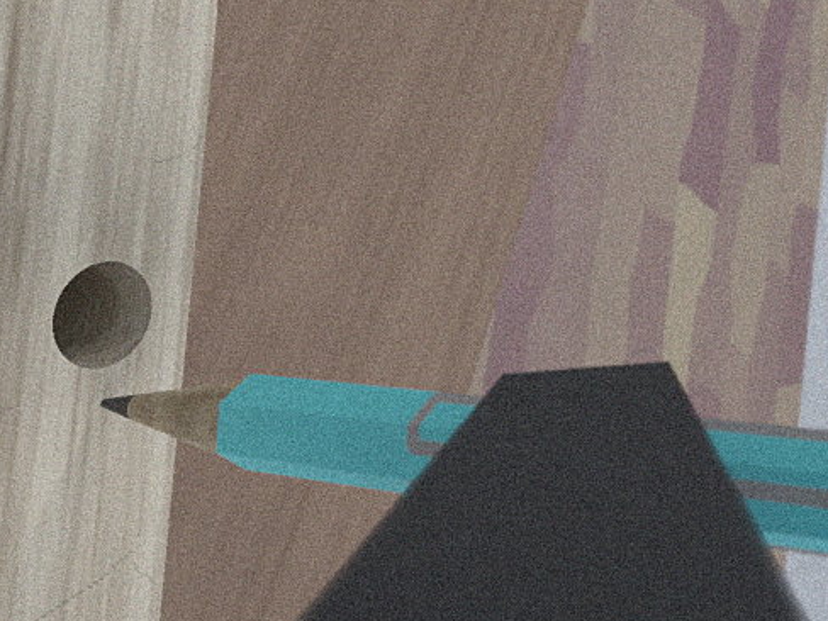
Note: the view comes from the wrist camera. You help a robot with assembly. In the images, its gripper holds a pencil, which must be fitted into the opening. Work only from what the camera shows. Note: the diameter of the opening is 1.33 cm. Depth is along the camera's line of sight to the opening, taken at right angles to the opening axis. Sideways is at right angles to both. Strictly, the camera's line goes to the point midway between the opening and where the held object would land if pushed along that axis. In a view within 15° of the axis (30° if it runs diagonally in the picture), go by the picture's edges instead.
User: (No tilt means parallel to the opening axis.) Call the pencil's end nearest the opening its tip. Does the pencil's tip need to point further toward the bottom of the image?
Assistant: No
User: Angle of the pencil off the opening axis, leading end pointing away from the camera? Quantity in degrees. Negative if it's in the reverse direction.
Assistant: -8
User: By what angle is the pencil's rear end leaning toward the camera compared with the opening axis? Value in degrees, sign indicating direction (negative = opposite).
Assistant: -8
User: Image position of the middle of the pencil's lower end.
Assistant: (104, 403)
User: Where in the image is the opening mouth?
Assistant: (104, 314)
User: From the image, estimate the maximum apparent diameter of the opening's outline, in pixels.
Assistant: 113 px
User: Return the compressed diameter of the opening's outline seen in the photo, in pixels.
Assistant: 93 px
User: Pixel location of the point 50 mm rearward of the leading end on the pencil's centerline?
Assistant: (428, 443)
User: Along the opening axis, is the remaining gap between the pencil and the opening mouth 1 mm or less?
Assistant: yes
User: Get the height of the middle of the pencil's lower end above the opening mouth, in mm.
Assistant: 0.2 mm
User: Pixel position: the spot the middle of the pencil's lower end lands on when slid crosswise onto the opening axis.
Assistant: (105, 314)
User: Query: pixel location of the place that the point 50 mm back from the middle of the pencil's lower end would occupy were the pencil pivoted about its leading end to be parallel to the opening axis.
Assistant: (374, 471)
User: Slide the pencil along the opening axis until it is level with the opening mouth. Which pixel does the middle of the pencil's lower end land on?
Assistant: (103, 402)
